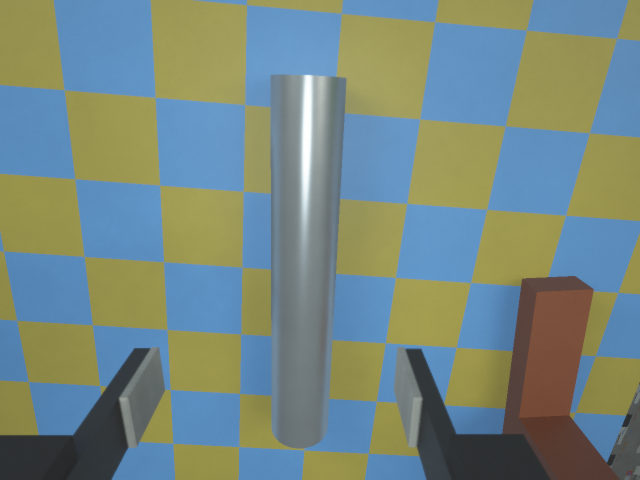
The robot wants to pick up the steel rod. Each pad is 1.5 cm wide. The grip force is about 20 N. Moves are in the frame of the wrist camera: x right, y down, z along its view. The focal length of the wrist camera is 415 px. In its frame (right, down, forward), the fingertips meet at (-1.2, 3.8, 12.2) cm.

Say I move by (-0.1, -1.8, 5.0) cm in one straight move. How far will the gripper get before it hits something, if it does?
All the way

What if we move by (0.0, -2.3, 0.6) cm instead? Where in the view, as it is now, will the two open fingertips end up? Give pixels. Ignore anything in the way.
(170, 287) and (391, 288)
